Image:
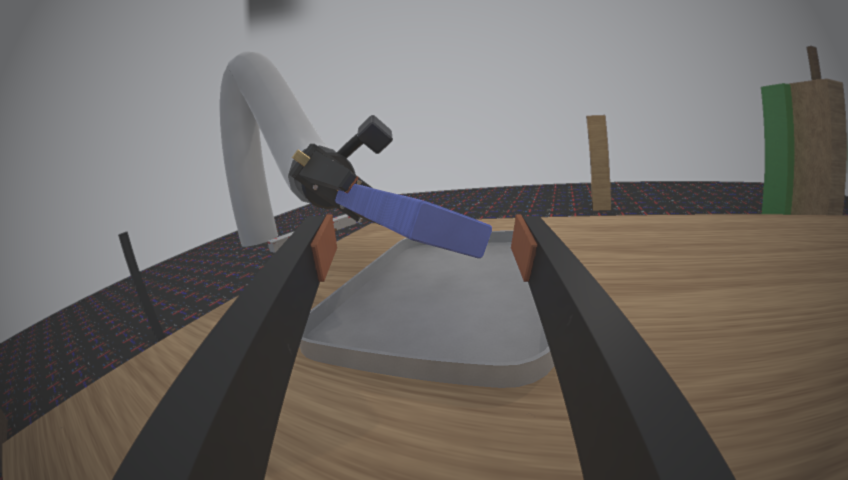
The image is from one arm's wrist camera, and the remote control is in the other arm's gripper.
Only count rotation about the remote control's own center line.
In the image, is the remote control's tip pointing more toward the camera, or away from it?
toward
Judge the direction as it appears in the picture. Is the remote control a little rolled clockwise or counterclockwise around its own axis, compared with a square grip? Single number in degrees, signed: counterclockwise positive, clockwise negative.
+17
